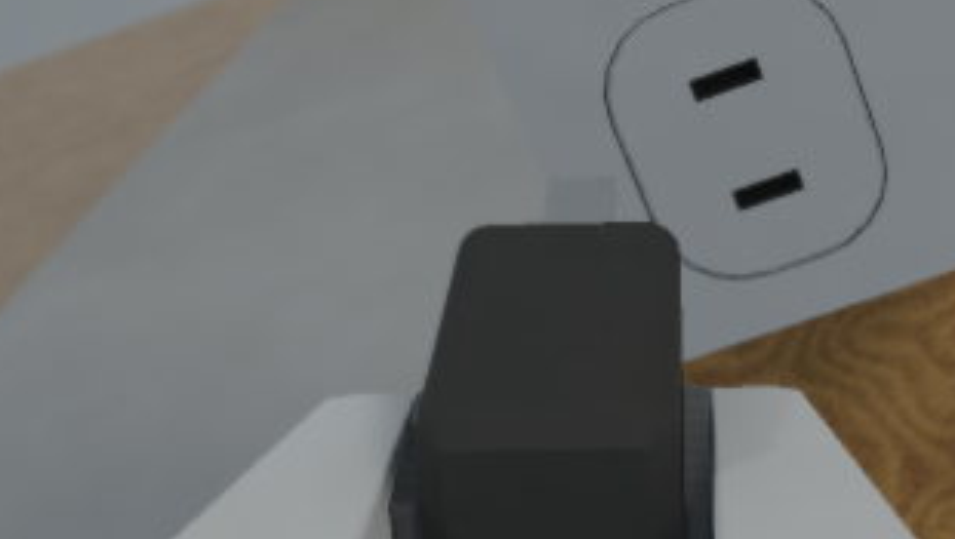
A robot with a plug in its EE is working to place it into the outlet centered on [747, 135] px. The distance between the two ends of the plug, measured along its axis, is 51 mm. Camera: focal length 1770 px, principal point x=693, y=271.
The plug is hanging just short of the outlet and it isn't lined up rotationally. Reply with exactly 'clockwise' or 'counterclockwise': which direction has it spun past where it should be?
clockwise
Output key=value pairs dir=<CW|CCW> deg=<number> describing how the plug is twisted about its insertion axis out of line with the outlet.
dir=CW deg=19
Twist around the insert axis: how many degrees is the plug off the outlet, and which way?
19°, clockwise
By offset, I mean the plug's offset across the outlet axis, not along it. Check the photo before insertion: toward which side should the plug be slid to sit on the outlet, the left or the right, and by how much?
The right, 15.8 mm
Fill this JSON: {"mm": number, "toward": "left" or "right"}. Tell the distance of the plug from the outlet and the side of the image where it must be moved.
{"mm": 15.8, "toward": "right"}
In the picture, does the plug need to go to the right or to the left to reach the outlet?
It needs to go to the right.
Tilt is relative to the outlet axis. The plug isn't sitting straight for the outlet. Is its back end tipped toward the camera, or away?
Away
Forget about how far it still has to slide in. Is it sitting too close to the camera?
No
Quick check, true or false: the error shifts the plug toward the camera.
False
